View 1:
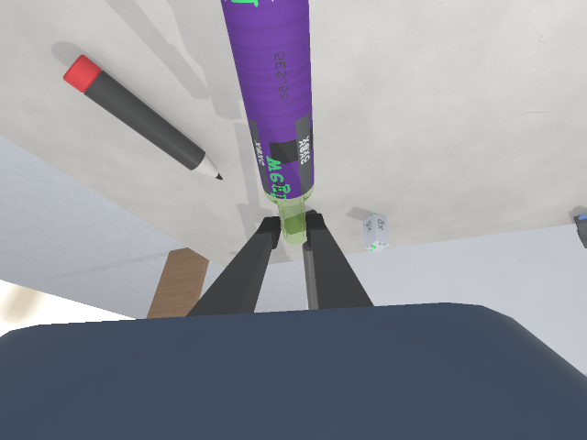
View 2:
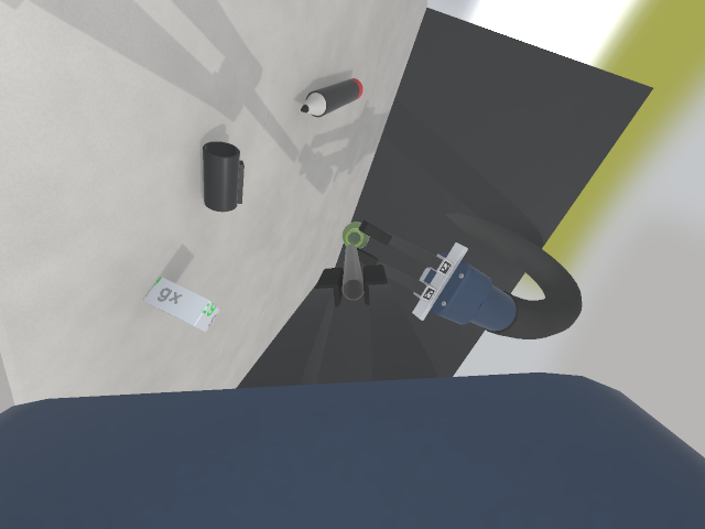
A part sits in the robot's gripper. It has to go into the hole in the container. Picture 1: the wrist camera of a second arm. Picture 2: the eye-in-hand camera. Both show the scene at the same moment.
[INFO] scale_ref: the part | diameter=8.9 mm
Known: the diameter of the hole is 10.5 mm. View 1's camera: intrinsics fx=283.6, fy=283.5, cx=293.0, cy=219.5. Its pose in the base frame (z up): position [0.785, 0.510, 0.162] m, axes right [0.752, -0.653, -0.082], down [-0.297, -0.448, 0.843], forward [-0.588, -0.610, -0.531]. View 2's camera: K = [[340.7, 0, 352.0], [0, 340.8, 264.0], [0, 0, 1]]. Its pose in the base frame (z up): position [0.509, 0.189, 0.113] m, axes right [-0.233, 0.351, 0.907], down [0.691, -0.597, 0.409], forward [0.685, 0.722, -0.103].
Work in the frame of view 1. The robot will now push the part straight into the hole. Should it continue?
No. Tilt the part's back end 3.2° farther from the camera, pivoting on its tip. Move the part 8.1 mm left and 2.6 mm farther from the camera. Then slide it straight in.
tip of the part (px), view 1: [309, 246]
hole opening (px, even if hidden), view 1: [295, 235]
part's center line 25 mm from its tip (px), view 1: [310, 268]
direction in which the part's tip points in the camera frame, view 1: [-0.08, -0.68, -0.73]
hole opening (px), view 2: [354, 238]
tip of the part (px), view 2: [351, 249]
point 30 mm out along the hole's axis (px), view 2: [352, 240]
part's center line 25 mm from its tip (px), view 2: [351, 253]
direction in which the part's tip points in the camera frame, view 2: [-0.01, -0.16, 0.99]
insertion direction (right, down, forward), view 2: [0.04, -0.13, 0.99]
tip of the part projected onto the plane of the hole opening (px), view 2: [351, 248]
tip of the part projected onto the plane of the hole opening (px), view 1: [308, 237]
